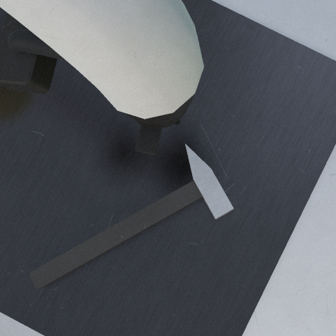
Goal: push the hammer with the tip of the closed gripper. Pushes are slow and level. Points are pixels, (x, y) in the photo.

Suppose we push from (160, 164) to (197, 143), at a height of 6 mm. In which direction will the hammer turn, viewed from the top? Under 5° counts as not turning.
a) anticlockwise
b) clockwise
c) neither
b
